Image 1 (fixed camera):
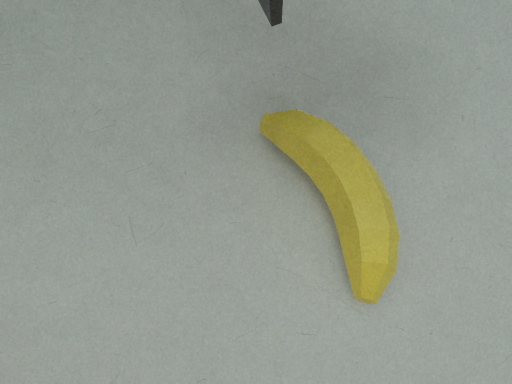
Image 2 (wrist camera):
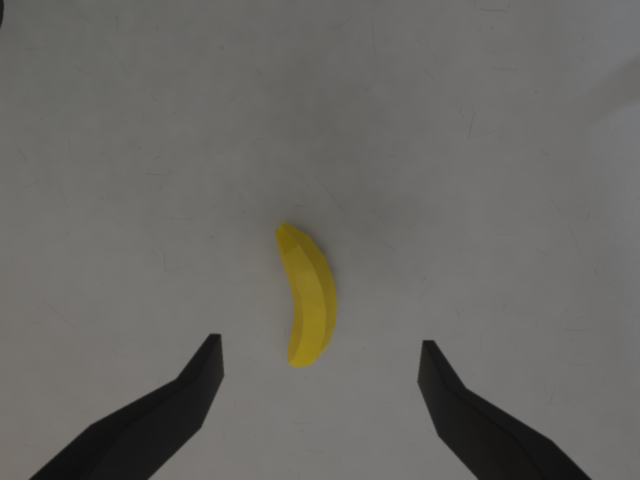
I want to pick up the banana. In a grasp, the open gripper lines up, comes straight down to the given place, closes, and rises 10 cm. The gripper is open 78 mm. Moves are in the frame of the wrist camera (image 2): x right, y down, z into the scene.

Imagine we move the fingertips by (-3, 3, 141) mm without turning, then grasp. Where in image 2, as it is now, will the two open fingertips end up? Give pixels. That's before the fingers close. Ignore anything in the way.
(270, 297) and (363, 300)

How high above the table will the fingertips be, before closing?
7 mm

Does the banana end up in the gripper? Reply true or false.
true
